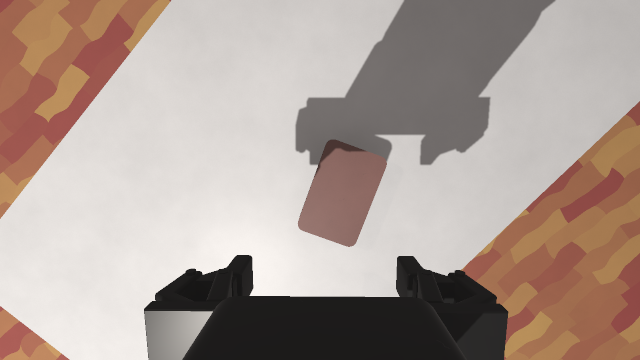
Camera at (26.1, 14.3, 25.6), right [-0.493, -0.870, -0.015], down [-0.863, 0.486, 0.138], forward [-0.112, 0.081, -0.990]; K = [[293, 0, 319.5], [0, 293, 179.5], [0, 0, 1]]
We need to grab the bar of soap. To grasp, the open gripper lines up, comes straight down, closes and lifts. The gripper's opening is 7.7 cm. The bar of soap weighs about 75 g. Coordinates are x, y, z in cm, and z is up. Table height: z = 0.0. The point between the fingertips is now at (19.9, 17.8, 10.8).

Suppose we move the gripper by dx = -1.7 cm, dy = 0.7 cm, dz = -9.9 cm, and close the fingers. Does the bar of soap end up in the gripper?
No.
